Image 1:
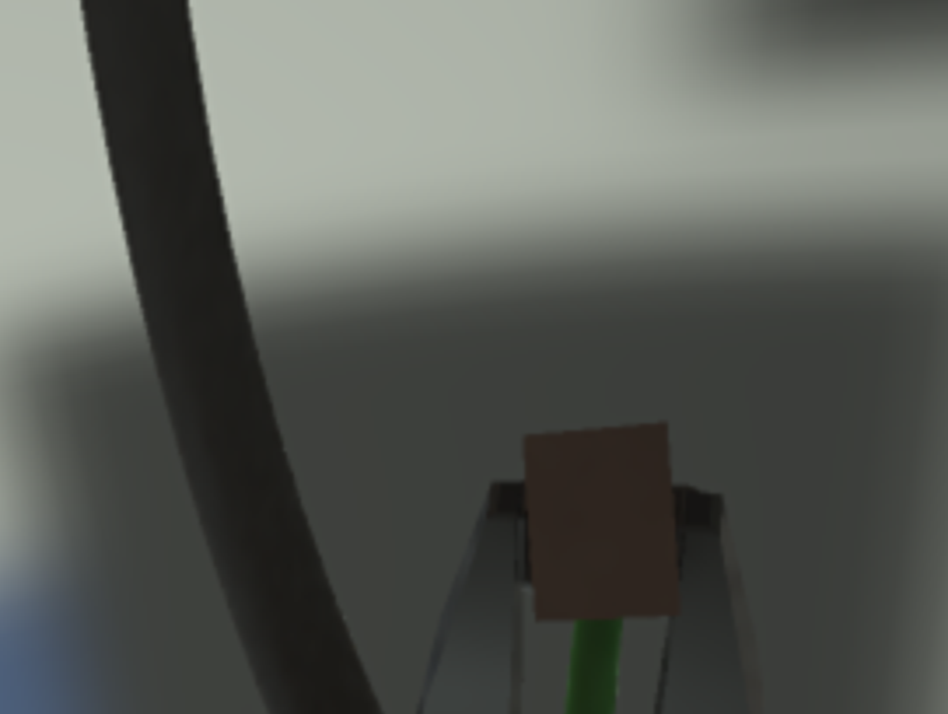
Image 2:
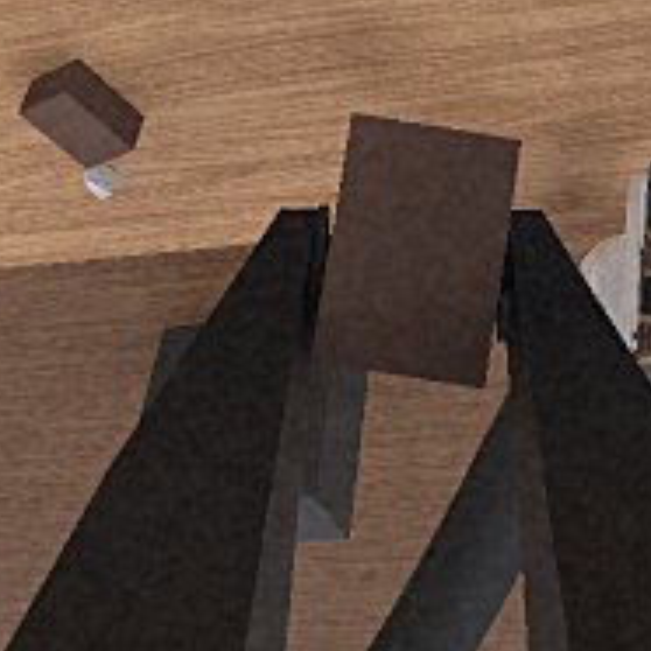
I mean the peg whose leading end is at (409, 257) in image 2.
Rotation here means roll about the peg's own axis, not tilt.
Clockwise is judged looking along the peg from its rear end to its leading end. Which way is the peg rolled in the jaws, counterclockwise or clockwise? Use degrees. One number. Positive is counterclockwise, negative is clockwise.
-9
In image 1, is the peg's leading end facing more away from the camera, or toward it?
toward
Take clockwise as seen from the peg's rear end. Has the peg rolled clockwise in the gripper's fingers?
yes
